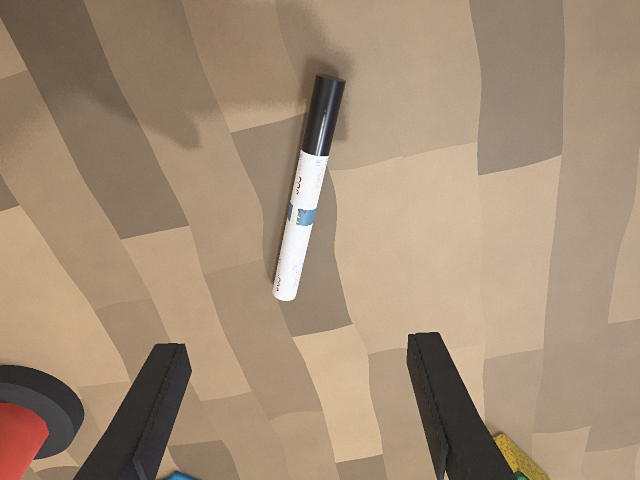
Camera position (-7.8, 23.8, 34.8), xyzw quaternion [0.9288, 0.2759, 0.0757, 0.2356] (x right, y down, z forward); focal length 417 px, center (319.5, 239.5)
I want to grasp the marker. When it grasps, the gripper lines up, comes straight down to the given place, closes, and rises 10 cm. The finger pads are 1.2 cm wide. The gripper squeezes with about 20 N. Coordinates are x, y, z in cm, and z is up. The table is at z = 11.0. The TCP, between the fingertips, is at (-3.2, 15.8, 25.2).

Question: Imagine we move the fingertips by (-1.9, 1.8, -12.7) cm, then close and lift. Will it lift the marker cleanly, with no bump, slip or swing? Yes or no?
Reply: No

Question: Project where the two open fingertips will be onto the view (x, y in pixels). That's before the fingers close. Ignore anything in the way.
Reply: (232, 153) and (355, 147)

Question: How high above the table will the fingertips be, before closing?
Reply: 1.6 cm

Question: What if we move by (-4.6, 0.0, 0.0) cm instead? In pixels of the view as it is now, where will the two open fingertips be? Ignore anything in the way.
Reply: (35, 290) and (276, 279)

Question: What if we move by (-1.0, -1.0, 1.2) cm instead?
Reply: (130, 393) and (365, 384)

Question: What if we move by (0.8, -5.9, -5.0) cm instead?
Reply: (180, 365) and (321, 360)

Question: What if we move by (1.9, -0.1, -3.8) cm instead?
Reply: (257, 309) and (425, 301)

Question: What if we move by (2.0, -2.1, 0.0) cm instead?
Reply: (216, 419) and (413, 411)

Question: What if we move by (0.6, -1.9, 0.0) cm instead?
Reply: (180, 400) and (383, 392)

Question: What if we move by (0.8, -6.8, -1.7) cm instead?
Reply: (147, 439) and (309, 433)
